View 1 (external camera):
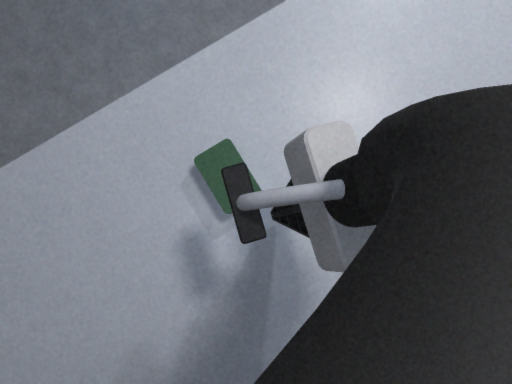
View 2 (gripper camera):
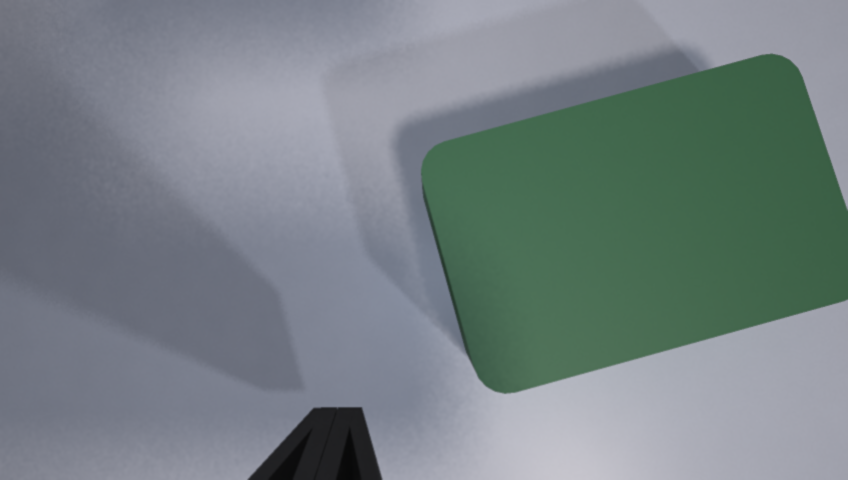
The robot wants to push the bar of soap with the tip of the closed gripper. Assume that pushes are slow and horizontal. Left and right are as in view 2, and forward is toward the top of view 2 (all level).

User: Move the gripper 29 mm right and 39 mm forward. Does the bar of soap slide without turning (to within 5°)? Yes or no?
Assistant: No

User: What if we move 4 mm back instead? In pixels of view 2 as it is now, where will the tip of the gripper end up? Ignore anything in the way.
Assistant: (340, 466)

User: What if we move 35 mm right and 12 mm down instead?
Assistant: (506, 429)
